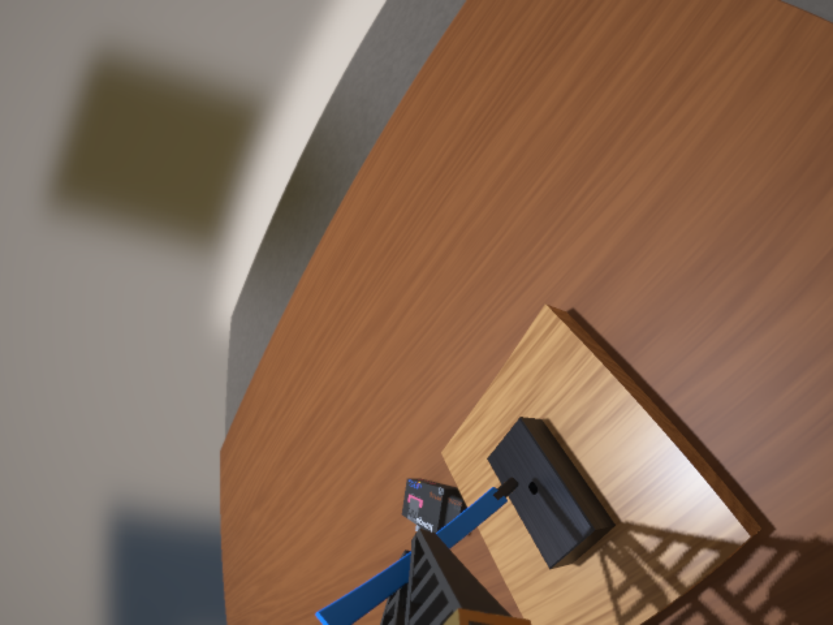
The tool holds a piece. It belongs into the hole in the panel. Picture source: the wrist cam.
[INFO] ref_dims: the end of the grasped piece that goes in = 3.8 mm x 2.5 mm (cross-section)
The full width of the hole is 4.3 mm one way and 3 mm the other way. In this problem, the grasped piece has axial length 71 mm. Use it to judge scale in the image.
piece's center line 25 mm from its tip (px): x=465, y=523
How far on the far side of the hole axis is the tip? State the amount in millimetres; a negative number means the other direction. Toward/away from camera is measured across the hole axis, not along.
1.2
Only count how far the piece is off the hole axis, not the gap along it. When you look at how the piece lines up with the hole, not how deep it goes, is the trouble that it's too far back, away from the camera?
Yes
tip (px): x=513, y=482
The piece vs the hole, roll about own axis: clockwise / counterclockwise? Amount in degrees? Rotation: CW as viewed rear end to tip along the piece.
Unclear from this view: probably between 31° clockwise and 2° counterclockwise. A closer look or another angle would help.
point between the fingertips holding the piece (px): x=416, y=546
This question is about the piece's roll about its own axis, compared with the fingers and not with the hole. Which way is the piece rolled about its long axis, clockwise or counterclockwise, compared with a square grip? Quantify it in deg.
Hard to tell from this view: probably between 25° clockwise and 8° counterclockwise. A closer look or another angle would help.
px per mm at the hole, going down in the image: 3.3
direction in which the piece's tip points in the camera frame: [0.65, -0.14, 0.75]
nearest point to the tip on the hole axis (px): x=516, y=488
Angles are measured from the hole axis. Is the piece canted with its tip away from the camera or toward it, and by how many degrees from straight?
Tip away from the camera, 12°
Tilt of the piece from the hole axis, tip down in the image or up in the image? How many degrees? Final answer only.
25° up
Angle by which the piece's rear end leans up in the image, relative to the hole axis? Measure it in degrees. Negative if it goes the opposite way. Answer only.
-25
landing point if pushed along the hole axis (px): x=530, y=481
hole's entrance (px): x=533, y=488
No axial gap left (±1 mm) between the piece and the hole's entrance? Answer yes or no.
no
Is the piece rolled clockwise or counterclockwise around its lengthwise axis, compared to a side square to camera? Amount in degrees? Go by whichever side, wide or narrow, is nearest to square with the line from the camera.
Can't tell exactly from this view: probably between 18° clockwise and 16° counterclockwise. I'd look again from closer, or from another side.
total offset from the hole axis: 2.3 mm
